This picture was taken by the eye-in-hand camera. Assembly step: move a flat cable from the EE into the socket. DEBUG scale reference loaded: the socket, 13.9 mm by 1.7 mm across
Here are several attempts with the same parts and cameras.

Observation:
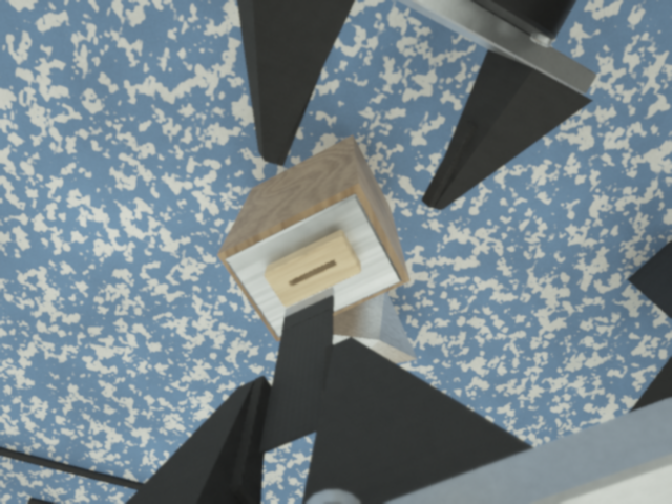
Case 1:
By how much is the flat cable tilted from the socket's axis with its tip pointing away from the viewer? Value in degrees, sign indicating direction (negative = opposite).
0

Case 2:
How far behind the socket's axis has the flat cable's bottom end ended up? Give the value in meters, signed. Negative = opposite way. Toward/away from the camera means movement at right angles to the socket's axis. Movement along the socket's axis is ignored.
0.0000

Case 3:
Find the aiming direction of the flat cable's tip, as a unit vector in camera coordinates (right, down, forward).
[0.00, -0.42, 0.91]

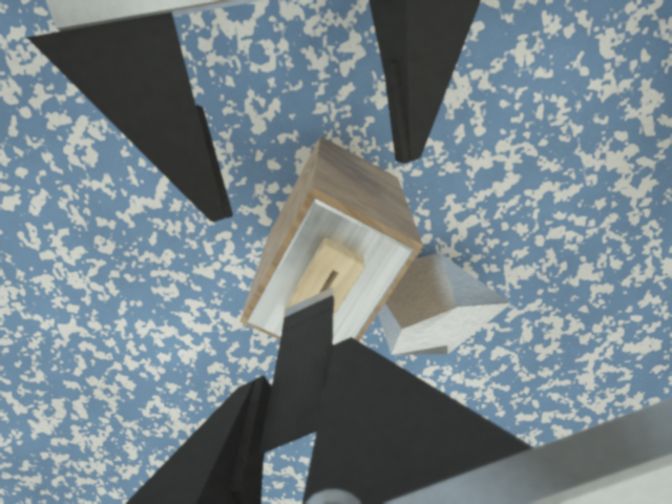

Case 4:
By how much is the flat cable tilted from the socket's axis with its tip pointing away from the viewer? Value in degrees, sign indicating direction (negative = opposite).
0

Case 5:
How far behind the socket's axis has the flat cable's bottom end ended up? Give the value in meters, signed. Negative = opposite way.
-0.0016

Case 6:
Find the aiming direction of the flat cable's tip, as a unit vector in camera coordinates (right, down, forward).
[0.00, -0.42, 0.91]

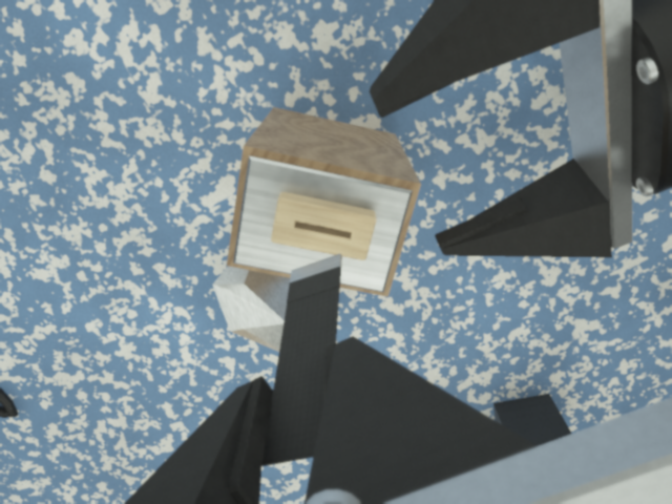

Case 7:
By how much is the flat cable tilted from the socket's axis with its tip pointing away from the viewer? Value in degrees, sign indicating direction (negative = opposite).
-21

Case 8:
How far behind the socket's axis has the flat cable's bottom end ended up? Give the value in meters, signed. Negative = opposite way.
0.0050

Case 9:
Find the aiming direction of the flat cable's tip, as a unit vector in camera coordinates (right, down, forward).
[0.05, -0.71, 0.70]

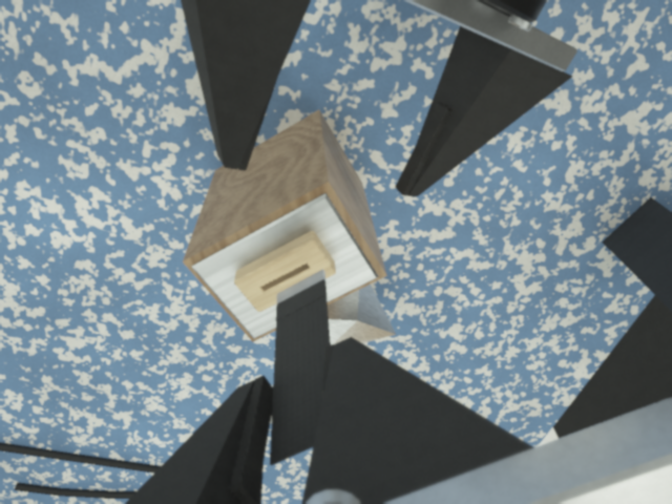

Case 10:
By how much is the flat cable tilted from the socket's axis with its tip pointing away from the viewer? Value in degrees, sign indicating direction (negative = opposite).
-2

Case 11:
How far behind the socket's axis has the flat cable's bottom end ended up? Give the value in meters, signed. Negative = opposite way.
-0.0041

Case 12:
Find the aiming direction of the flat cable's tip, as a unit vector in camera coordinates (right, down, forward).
[-0.07, -0.56, 0.83]

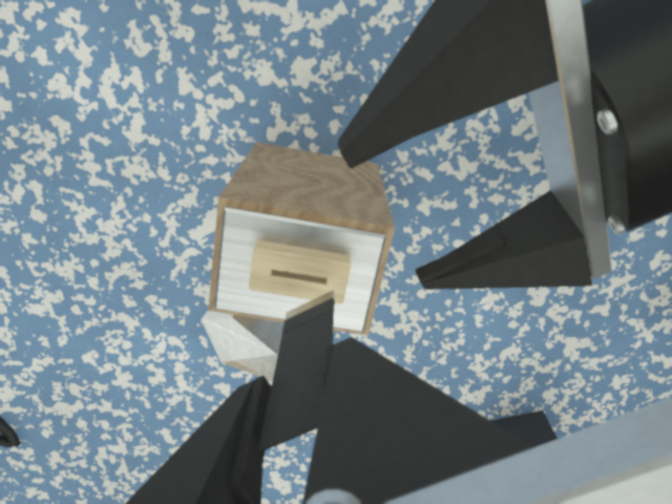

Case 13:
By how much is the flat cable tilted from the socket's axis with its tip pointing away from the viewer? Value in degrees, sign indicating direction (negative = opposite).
2

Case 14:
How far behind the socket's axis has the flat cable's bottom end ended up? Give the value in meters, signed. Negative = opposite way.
0.0044

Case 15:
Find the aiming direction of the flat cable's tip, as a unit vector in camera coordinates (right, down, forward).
[0.01, -0.39, 0.92]

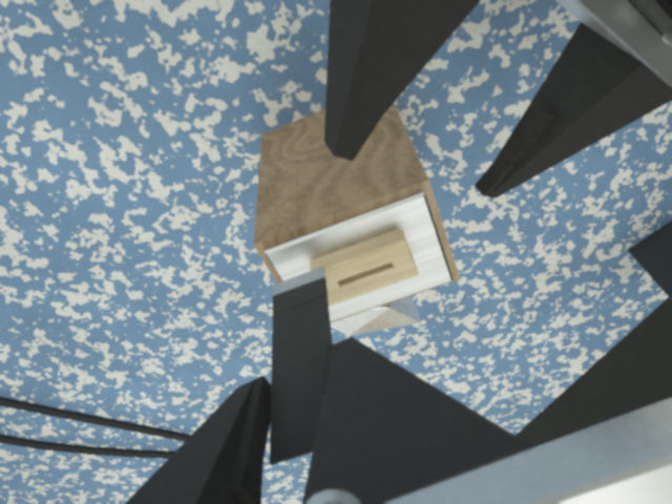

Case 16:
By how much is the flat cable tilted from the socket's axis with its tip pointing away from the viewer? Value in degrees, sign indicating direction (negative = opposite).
0

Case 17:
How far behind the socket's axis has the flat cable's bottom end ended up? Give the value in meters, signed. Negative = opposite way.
-0.0021

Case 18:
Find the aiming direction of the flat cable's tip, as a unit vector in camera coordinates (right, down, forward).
[-0.09, -0.61, 0.79]

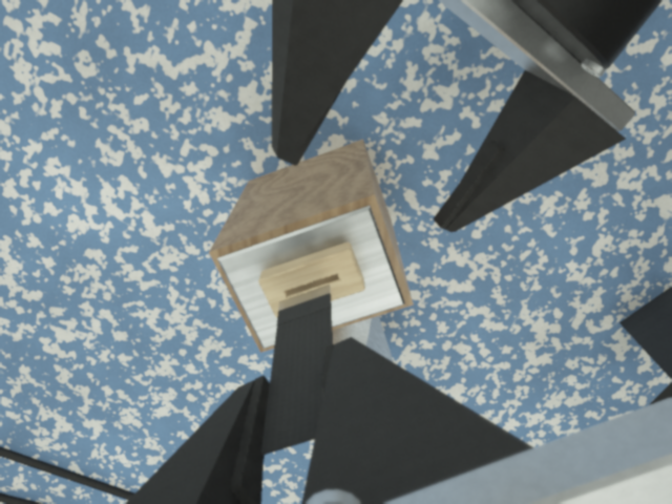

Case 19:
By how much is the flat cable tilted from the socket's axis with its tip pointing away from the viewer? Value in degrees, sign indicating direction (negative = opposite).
-2

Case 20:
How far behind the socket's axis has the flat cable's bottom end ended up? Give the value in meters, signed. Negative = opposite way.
0.0013

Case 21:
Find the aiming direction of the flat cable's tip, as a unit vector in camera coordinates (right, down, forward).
[-0.04, -0.46, 0.89]
